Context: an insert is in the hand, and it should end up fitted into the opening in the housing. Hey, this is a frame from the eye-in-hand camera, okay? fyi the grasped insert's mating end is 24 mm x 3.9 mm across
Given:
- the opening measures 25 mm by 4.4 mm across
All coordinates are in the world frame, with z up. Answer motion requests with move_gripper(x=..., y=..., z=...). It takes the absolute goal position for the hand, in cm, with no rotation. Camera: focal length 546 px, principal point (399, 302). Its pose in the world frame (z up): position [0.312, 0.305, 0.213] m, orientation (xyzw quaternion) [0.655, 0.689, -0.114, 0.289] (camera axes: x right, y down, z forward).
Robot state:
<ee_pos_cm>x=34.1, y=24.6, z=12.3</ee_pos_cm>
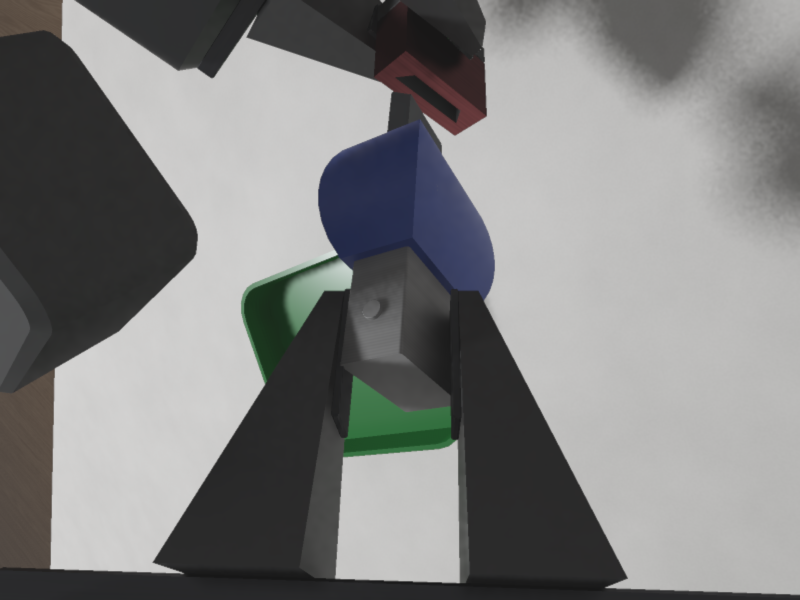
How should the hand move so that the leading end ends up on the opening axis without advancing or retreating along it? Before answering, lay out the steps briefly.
Now at x=34.1, y=24.6, z=12.3
Move by x=0.2, y=0.1, z=-0.4
x: 34.1 + 0.2 = 34.3
y: 24.6 + 0.1 = 24.7
z: 12.3 - 0.4 = 11.9
Final answer: move_gripper(x=34.3, y=24.7, z=11.9)
